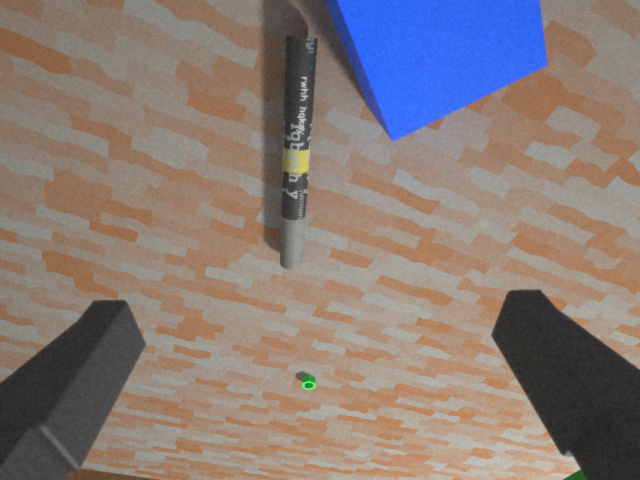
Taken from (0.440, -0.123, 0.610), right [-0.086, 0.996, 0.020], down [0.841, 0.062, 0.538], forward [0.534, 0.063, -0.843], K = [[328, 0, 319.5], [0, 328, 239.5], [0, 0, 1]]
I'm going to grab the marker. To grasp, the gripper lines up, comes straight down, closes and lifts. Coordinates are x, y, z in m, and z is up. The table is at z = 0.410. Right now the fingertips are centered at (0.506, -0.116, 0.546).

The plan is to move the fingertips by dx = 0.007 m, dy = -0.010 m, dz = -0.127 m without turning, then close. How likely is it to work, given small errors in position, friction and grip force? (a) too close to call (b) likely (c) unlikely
a
